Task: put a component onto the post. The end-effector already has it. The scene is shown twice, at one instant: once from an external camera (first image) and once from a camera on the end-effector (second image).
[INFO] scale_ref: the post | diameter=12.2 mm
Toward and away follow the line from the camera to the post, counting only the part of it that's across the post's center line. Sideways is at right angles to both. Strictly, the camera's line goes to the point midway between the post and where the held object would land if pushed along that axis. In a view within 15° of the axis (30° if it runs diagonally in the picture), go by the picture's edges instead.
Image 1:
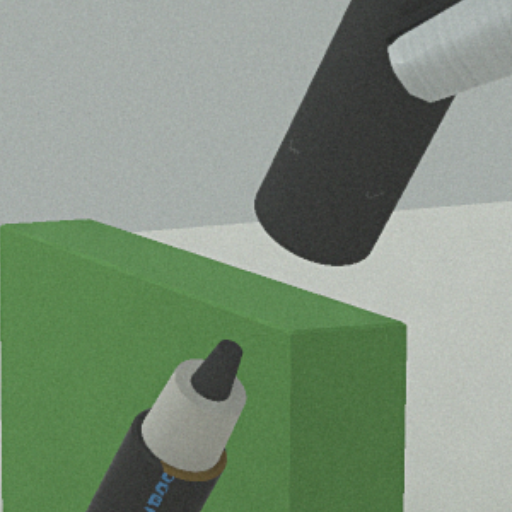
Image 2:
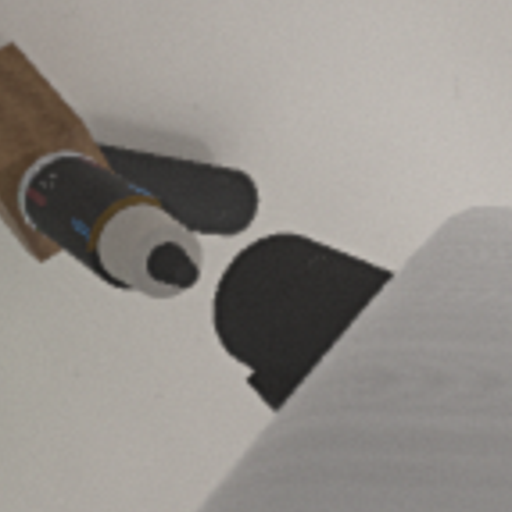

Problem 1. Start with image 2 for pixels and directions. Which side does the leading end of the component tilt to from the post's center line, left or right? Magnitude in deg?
Left, 2°

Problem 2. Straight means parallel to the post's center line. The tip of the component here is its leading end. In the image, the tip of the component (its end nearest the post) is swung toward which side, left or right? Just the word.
left

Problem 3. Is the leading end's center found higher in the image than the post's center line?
Yes

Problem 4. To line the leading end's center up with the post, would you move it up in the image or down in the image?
Down

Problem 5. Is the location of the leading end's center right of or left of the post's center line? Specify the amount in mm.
Right, 0.3 mm

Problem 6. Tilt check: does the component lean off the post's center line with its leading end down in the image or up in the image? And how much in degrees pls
Down, 1°
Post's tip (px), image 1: (230,348)
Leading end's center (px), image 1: (313,223)
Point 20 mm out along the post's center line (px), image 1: (287,244)
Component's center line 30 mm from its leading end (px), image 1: (403,48)
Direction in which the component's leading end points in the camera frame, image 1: [-0.26, 0.69, 0.67]
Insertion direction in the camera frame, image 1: [-0.29, 0.70, 0.65]
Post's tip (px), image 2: (187,275)
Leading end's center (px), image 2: (276,300)
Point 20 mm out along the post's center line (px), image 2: (248,316)
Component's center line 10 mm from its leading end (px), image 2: (318,321)
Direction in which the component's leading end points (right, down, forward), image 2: [-0.63, -0.15, 0.76]
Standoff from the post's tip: 27.5 mm
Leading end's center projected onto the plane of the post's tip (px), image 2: (187,245)
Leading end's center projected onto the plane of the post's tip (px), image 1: (233,369)
